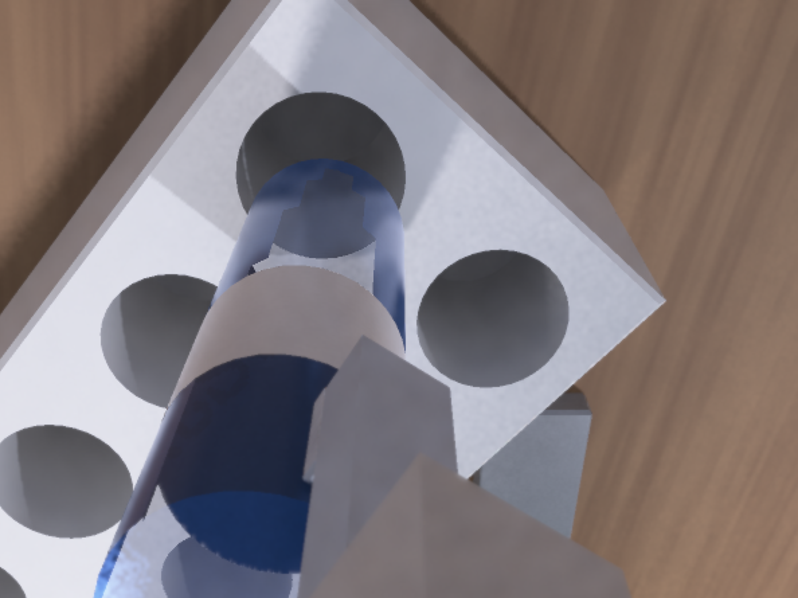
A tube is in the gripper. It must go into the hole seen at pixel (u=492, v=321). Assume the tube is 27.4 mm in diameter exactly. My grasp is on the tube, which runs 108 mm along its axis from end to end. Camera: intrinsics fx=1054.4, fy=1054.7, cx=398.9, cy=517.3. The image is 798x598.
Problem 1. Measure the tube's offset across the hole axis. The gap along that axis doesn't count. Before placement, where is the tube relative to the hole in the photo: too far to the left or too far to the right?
It's too far to the left.

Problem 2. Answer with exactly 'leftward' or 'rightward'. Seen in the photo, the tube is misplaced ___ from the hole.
leftward

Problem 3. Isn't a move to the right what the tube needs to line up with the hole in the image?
Yes

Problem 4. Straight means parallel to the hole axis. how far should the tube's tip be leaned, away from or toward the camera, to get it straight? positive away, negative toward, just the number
-6°

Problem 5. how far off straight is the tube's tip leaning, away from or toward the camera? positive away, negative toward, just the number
+6°

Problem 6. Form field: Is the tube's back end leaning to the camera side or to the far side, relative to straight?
The back end leans 6° to the camera side.

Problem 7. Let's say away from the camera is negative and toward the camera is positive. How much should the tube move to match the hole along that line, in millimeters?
-26 mm

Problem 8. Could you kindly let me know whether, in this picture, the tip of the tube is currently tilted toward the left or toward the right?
The tip is tilted toward the right.

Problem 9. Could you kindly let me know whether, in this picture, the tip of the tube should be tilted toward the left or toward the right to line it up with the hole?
The tip should be tilted toward the left.
